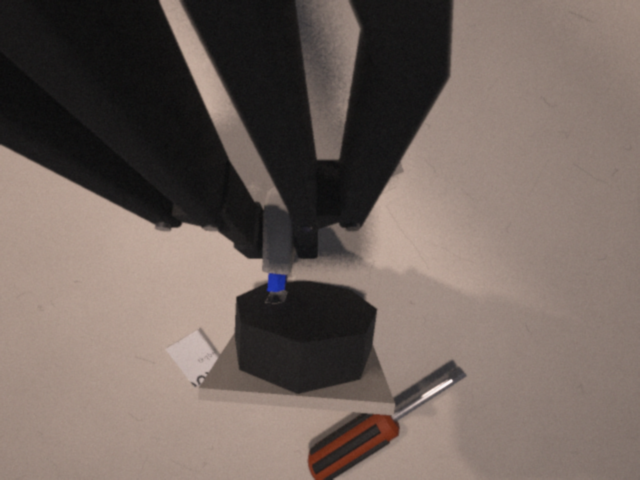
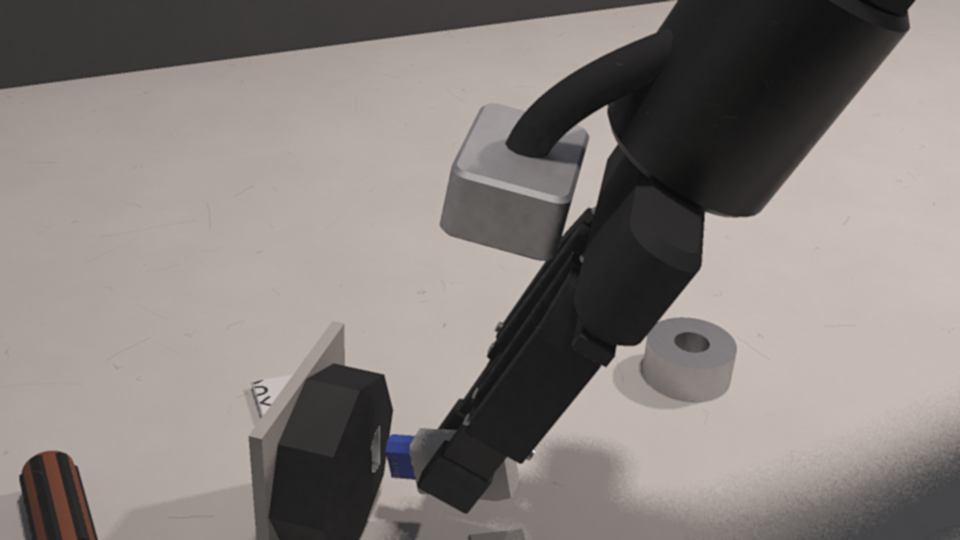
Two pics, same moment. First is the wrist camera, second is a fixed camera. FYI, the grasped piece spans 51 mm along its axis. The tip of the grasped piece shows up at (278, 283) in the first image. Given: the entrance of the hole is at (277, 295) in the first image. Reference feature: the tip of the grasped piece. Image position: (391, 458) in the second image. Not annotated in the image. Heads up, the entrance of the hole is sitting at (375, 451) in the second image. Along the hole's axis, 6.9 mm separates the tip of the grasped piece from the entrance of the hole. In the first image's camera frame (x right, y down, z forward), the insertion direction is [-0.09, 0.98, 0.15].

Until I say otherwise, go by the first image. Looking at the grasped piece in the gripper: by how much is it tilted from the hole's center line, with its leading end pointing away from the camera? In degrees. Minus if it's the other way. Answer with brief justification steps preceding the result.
If it were straight, the grasped piece would be seen about 71° from end-on
It's seen about 60° from end-on
Its back end leans 71 - 60 = 11° towards the camera, so its leading end points away from the camera
Answer: 11
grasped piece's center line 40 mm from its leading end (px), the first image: (282, 212)
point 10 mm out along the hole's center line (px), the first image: (278, 278)
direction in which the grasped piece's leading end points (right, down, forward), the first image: [-0.10, 0.93, 0.34]
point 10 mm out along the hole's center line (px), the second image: (398, 457)
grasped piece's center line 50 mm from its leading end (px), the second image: (508, 468)
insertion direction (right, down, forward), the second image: [-0.96, -0.19, 0.22]
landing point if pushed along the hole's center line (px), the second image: (375, 454)
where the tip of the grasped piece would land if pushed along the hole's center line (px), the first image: (277, 294)
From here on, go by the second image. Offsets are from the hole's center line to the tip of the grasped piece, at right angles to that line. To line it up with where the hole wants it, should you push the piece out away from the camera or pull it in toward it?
Pull in
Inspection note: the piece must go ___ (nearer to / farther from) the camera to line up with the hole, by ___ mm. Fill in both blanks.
Nearer to, 1.2 mm
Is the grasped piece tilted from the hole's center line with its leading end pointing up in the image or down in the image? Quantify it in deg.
down, 8°
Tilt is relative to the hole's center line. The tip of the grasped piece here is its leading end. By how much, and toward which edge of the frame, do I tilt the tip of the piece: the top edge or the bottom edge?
8° toward the top edge
